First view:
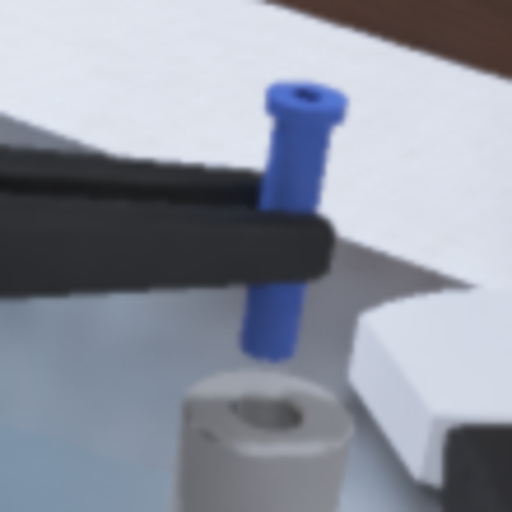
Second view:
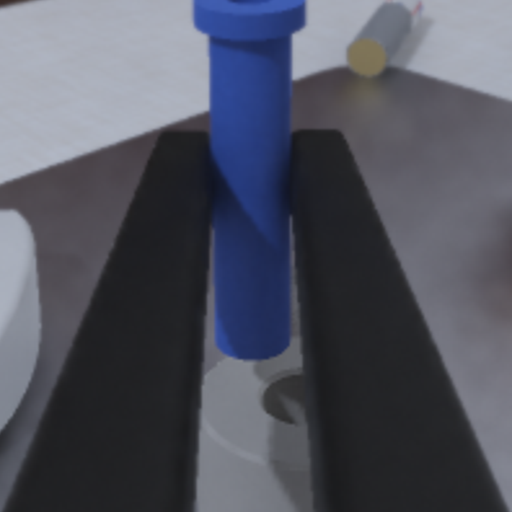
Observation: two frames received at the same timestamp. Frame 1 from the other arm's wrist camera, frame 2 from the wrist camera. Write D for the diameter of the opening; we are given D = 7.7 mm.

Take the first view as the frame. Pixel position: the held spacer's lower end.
(267, 348)

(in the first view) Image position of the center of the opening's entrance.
(268, 411)

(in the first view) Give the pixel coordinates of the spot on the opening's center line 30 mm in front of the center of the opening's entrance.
(309, 162)

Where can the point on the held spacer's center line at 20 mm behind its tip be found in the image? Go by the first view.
(293, 185)

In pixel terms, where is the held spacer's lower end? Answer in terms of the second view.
(252, 339)

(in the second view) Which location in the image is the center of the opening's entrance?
(306, 395)

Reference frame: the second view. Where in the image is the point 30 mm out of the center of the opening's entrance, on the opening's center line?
(310, 68)

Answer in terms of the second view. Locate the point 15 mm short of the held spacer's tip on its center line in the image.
(251, 179)

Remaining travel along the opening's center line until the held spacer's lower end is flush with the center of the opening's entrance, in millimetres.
5.5 mm

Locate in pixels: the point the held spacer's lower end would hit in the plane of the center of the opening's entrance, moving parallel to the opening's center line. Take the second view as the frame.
(253, 394)

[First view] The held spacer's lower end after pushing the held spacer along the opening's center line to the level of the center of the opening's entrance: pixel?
(260, 390)

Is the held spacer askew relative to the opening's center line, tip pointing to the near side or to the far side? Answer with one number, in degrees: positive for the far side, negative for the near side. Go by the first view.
0.0

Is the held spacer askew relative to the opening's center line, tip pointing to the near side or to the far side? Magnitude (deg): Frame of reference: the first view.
0.0°

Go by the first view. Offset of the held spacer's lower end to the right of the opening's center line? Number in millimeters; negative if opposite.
-1.3

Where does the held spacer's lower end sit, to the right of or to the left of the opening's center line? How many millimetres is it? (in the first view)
left, 1.3 mm

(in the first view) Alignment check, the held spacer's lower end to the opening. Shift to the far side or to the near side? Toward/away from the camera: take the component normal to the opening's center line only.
near side

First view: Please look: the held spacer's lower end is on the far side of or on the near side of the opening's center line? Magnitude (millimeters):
far side, 4.4 mm
